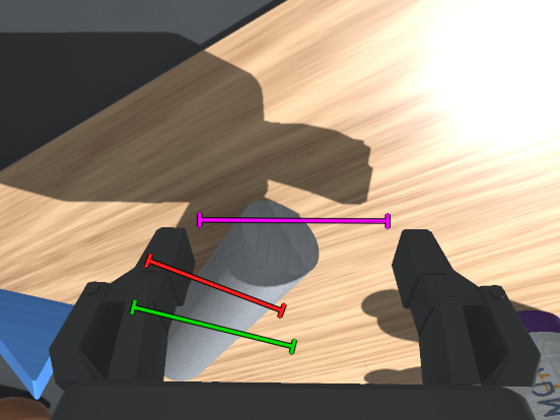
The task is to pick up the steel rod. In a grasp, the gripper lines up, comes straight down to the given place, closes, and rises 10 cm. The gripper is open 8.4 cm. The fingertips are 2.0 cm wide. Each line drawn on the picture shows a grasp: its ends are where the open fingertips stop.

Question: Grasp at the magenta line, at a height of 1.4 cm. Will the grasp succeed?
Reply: No.
